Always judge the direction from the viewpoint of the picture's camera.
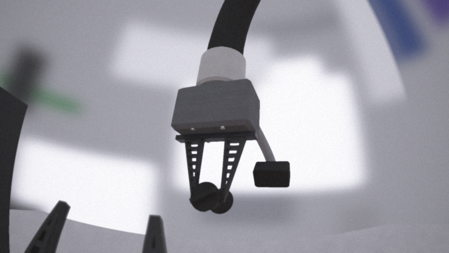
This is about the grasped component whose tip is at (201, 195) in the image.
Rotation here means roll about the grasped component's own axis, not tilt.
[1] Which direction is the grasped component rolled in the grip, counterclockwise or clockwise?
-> Counterclockwise

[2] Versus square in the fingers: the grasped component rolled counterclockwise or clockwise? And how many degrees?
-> Counterclockwise, 28°
